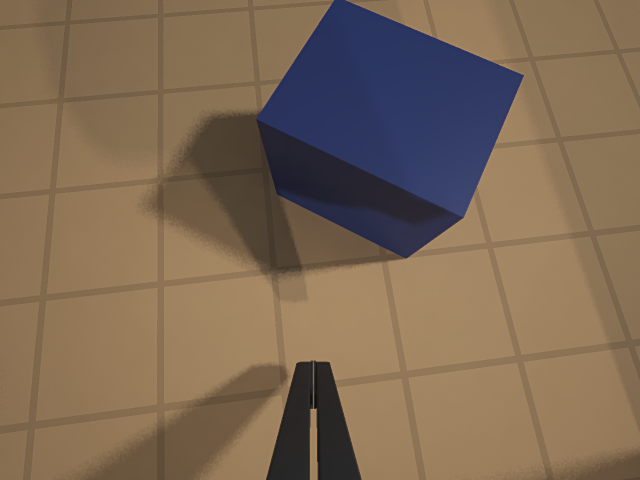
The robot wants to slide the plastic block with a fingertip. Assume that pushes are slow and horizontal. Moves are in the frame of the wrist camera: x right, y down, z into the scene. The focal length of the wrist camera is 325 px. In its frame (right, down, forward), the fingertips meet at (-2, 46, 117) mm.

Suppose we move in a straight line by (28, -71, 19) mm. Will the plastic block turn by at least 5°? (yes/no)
yes

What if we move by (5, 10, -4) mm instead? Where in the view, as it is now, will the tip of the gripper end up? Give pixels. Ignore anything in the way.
(328, 399)

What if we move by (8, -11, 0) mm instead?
(336, 336)

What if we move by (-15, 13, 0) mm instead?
(271, 403)

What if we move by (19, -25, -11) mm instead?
(370, 303)
